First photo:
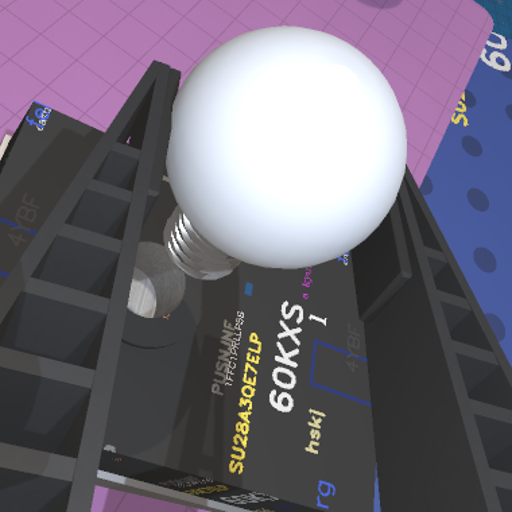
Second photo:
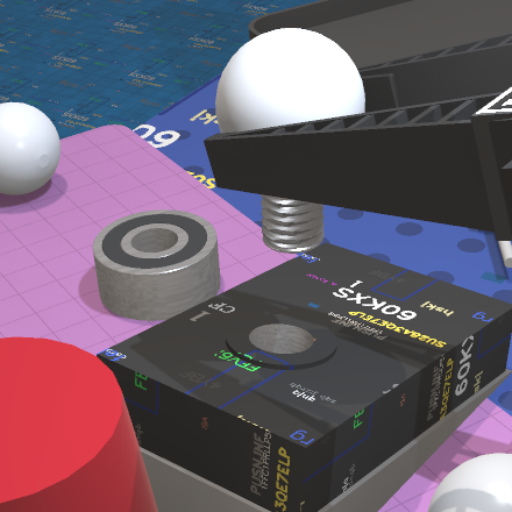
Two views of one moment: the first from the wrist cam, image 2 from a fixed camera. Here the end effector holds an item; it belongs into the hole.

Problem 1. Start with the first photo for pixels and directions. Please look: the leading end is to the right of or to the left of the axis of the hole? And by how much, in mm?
2.6 mm left
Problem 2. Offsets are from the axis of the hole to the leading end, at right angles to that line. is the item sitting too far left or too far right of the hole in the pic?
too far left
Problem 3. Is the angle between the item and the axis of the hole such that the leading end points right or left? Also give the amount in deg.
8° right
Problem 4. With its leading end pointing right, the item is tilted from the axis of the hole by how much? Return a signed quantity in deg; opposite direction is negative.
8
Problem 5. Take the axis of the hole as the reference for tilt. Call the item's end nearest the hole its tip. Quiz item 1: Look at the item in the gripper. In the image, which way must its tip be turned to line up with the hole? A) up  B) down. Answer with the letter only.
A
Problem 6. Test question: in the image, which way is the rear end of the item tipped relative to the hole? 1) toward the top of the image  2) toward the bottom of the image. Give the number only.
1
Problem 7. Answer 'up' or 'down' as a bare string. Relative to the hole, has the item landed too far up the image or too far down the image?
down
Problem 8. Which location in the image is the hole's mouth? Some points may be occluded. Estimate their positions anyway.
(150, 278)
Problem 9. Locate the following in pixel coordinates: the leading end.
(202, 241)
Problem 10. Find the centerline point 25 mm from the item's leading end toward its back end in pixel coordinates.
(251, 185)
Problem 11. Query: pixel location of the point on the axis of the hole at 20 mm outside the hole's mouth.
(188, 251)
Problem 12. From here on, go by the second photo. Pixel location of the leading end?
(293, 239)
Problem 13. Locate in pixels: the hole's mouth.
(281, 338)
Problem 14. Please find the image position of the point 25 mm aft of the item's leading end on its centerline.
(291, 154)
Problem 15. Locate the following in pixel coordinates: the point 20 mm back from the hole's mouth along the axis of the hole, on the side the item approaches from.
(286, 274)
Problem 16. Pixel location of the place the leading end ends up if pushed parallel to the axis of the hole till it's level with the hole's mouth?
(285, 344)
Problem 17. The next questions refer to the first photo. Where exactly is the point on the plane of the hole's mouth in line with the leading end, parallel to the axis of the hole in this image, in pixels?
(139, 287)
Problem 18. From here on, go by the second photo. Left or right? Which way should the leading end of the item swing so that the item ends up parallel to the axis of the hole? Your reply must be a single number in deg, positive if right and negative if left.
-5
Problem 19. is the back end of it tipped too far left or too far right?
left
